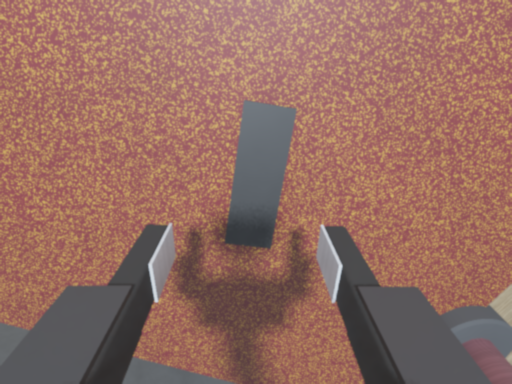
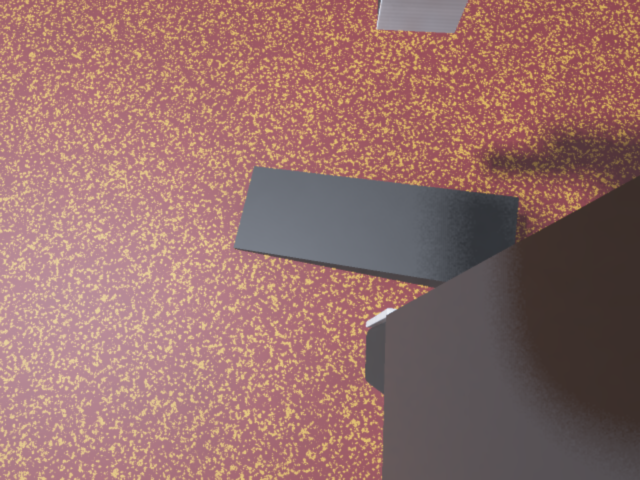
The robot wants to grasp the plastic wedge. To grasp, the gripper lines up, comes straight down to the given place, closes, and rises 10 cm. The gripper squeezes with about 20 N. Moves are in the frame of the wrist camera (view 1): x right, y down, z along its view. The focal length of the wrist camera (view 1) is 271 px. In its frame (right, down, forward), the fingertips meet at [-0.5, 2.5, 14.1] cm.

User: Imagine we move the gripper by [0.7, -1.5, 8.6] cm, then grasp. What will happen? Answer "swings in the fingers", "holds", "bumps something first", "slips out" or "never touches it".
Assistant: holds

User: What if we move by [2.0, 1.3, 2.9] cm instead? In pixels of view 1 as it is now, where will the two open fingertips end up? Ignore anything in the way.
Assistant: [220, 252] and [339, 253]

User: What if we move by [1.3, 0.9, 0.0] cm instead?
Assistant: [200, 257] and [344, 258]

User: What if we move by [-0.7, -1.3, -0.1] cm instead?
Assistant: [159, 215] and [304, 217]

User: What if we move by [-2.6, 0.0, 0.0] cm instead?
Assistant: [123, 240] and [268, 241]

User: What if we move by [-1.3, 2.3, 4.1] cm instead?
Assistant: [173, 263] and [285, 263]

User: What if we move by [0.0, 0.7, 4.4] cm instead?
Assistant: [193, 238] and [303, 239]

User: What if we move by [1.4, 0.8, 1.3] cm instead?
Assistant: [205, 250] and [337, 251]

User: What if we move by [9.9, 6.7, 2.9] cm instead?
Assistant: [346, 338] and [464, 338]
